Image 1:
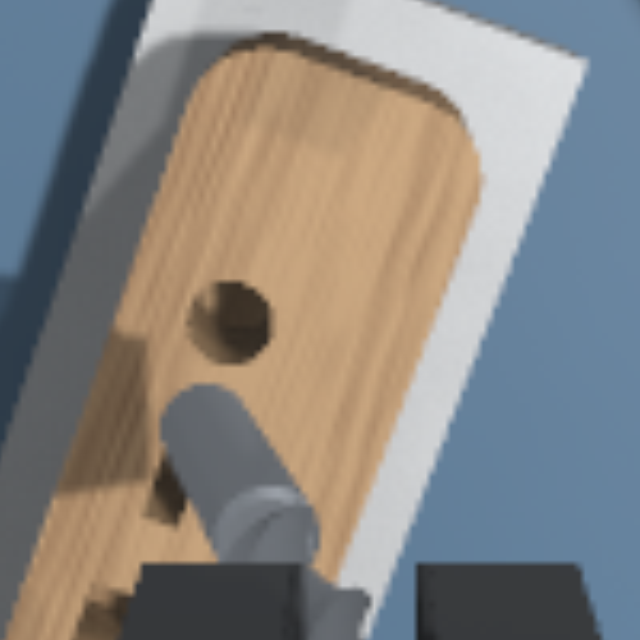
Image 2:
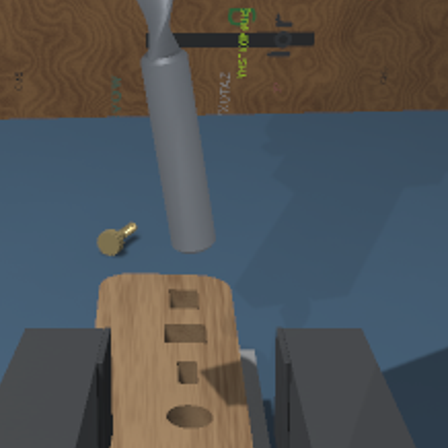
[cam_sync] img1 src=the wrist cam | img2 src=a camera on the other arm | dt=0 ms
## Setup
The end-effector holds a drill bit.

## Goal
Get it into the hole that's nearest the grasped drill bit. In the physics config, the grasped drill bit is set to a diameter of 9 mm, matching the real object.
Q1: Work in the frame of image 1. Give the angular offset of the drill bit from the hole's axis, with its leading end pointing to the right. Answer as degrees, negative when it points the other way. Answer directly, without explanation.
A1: -11
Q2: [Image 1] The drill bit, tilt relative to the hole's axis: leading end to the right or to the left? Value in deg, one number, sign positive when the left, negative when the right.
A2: 11
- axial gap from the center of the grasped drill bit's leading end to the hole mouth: 38.0 mm
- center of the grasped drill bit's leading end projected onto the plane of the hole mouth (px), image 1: (225, 347)
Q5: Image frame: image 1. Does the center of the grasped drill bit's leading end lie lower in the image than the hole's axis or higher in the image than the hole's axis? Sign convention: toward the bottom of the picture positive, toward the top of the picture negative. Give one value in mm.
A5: 2.8
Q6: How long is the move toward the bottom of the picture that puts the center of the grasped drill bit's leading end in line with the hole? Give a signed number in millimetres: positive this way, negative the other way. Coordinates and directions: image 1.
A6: -2.8
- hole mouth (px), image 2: (189, 416)
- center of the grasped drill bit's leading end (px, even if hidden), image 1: (203, 425)
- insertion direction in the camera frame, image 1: [0.00, -0.25, 0.97]
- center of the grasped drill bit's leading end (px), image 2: (194, 245)
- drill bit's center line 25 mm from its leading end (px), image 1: (241, 491)
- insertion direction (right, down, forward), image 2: [-0.04, 0.92, 0.39]
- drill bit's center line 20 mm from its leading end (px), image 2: (179, 154)
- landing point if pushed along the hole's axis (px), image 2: (187, 409)
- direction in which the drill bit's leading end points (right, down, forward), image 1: [-0.20, -0.25, 0.95]
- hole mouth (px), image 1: (230, 323)
